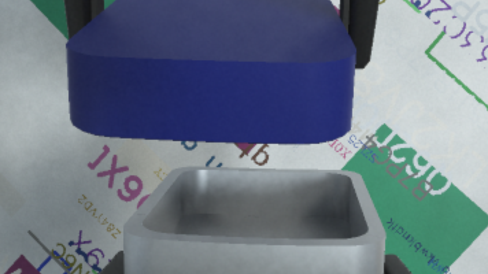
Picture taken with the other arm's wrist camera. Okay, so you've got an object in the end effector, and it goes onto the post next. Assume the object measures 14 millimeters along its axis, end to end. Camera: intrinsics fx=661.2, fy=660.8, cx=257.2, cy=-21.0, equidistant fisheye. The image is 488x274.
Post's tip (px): [260, 198]
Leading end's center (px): [218, 84]
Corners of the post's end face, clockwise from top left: [176, 165], [358, 169], [391, 245], [114, 235]
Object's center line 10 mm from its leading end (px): [218, 36]
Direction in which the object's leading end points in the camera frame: [-0.02, 0.99, 0.15]
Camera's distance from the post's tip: 13.1 cm
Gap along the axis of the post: 22 mm
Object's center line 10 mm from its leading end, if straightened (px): [218, 34]
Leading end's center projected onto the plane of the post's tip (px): [216, 189]
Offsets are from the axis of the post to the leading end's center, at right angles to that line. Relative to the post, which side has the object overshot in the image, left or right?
Left
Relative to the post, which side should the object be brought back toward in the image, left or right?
Right
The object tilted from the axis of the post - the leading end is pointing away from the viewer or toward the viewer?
Away
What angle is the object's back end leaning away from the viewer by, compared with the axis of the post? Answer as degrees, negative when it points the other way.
-13
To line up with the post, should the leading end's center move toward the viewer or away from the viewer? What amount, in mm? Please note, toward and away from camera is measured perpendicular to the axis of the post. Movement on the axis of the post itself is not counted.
Toward, 7 mm
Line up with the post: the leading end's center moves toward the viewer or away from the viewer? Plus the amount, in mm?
Toward, 7 mm
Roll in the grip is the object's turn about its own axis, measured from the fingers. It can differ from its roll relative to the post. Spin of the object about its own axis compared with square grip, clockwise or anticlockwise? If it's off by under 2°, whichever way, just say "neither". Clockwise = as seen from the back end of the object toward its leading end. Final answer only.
neither
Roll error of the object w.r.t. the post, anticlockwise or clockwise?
Anticlockwise
